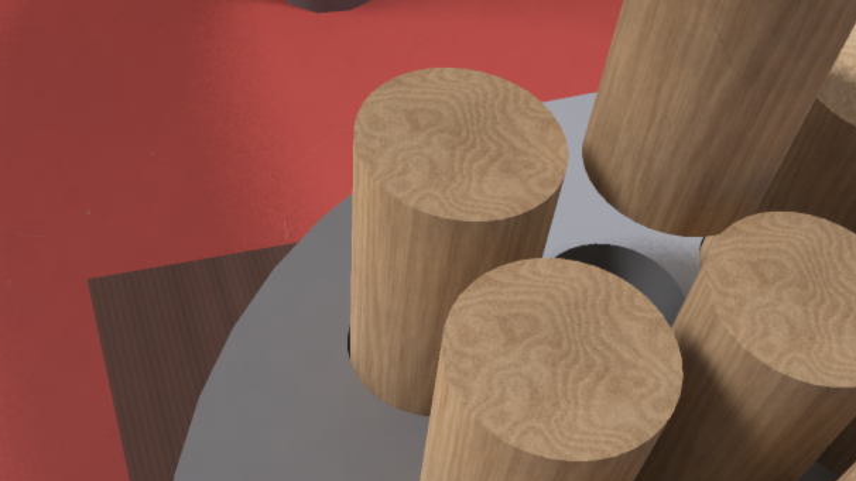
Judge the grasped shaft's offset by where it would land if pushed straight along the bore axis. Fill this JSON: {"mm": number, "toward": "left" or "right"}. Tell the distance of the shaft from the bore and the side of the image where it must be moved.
{"mm": 0.7, "toward": "left"}

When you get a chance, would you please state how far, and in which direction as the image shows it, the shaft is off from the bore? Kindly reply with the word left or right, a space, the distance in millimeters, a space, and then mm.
right 0.7 mm

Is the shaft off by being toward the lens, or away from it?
Toward the lens, 2.1 mm.
